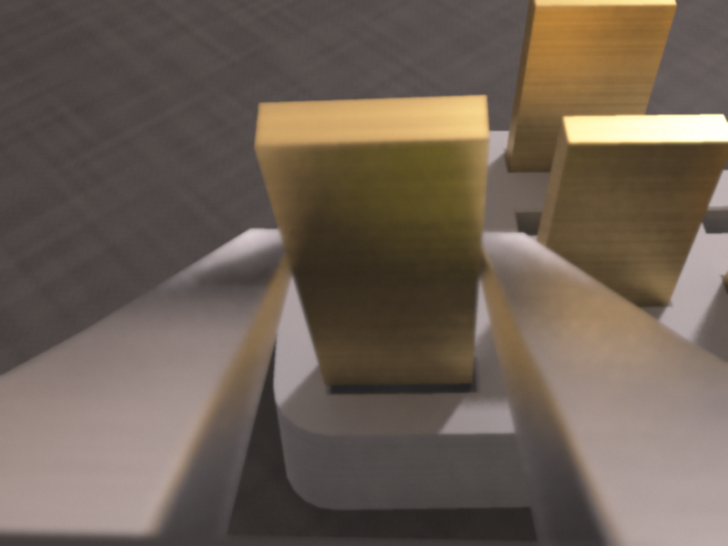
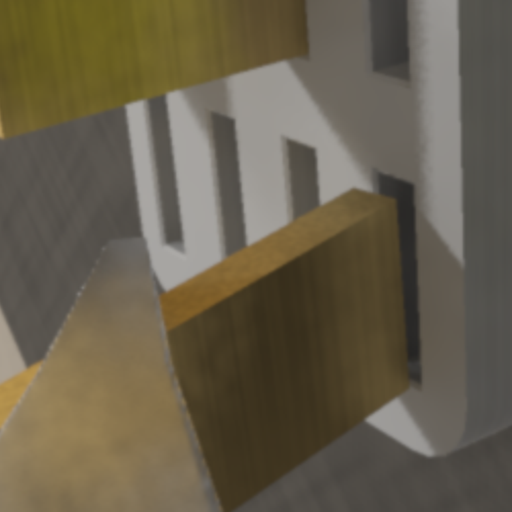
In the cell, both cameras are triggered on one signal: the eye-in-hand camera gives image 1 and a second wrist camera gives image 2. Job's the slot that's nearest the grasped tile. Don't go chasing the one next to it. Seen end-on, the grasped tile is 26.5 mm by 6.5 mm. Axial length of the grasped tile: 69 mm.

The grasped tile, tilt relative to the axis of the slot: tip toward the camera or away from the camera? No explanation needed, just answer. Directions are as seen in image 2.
away
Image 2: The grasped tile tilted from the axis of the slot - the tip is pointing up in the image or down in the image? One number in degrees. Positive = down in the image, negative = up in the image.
-9
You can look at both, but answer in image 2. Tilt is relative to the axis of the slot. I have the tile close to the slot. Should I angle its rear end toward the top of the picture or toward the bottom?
Top
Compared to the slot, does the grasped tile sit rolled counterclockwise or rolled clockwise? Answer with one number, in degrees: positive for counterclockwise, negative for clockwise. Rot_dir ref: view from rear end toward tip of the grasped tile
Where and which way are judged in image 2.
-2
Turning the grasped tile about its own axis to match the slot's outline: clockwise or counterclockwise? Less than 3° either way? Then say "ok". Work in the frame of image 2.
ok
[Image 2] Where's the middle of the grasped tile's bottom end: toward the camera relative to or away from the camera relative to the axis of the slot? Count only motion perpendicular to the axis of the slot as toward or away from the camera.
away
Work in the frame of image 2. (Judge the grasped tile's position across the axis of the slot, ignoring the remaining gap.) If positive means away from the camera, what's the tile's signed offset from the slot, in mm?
+1 mm
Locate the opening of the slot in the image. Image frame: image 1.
(402, 376)
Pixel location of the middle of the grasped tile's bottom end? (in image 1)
(397, 367)
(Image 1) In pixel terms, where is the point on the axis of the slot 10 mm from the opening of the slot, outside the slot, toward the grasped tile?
(404, 343)
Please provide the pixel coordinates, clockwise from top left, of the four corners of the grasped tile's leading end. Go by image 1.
(326, 352), (470, 350), (471, 383), (324, 385)
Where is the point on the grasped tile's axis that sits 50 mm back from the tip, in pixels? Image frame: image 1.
(381, 214)
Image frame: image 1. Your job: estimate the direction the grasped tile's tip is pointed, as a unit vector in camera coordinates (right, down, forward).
[0.07, 0.50, 0.86]
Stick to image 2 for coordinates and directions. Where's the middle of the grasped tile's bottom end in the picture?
(383, 289)
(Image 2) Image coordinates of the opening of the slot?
(397, 281)
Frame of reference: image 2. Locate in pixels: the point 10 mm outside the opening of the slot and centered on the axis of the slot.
(331, 306)
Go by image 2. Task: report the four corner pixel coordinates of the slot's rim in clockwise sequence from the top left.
(374, 172), (411, 185), (419, 387), (384, 367)
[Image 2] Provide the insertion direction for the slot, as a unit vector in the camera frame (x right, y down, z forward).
[0.86, -0.31, 0.40]
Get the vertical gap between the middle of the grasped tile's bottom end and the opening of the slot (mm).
2 mm
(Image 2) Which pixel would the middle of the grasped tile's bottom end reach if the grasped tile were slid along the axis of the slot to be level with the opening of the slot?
(393, 286)
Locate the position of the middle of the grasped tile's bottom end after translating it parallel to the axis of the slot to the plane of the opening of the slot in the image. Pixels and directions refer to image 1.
(397, 372)
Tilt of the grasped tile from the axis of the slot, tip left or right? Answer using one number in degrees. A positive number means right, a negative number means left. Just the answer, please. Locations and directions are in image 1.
3
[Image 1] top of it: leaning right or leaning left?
left
